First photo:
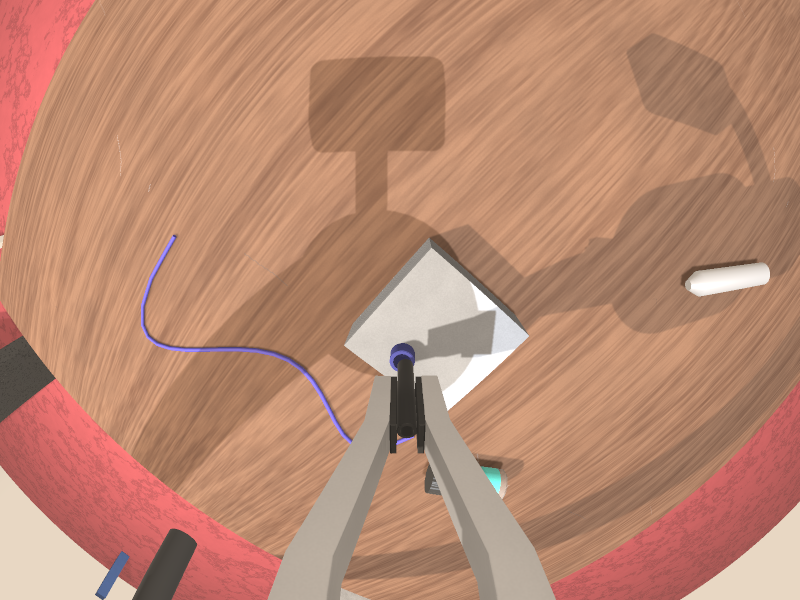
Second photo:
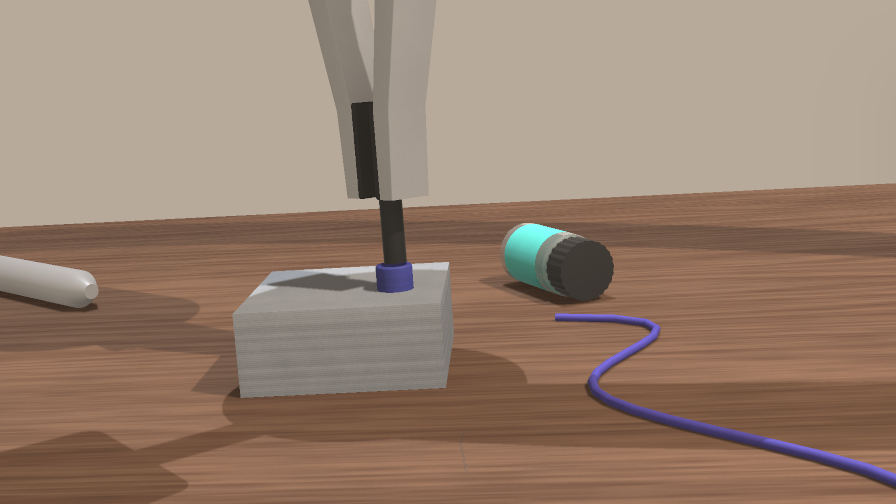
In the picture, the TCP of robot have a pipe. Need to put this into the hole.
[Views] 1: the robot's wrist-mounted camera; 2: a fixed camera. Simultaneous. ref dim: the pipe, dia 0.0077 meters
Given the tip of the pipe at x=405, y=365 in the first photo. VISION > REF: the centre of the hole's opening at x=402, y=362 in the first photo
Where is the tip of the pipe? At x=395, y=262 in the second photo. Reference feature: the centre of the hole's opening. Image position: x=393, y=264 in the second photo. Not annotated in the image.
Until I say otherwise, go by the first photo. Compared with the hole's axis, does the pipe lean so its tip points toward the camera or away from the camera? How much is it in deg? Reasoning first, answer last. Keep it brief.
If it were straight, the pipe would be seen about 30° from end-on
It's seen about 31° from end-on
Its rear end leans 31 - 30 = 1° away from the camera, so its tip points toward the camera
=> toward, 1°
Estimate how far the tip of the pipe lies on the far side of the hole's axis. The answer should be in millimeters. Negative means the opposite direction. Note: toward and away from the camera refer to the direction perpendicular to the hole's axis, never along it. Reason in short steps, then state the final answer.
The first photo: tip at x=405, y=365, hole at x=402, y=362
The second photo: tip at x=395, y=262, hole at x=393, y=264
Let g be the gap along the axis, d the offset away from the first photo's camera, and s the offset to the right in the first photo
s ≈ 1.6 mm
In the first photo it looks 1.7 mm out along the axis: 0.5 g + 0.87 d - 0.01 s = 1.7
In the second photo it looks 0.7 mm out along the axis: 0.98 g + 0.1 d + 0.16 s = 0.7
Solving: g = 0.3 mm, d = 1.8 mm
=> +1.8
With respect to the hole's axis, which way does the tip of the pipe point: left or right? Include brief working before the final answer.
Tip at x=405, y=365
30 mm back along its center line: x=406, y=403
If it were straight, that would be at x=403, y=402
The difference has a component of 2.9 px right
At about 2.43 px/mm, that's 2.9 / 2.43 = 1.2 mm
Its rear end leans asin(1.2 / 30) = 2° that way, so its tip points left
=> left
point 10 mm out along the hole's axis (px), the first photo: x=401, y=372
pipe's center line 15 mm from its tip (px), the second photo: x=391, y=217
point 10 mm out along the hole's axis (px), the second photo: x=391, y=234
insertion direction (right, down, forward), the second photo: [0.06, 0.98, 0.18]
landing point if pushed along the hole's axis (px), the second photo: x=395, y=263
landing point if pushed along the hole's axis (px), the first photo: x=405, y=365
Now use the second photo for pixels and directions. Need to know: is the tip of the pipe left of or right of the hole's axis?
right
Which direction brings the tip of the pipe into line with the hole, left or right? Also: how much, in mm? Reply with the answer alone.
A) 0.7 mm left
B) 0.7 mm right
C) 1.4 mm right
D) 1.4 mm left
A
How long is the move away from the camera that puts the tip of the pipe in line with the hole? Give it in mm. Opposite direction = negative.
-2.3
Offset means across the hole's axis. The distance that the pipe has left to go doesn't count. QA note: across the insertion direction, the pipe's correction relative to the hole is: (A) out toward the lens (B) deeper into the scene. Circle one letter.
A
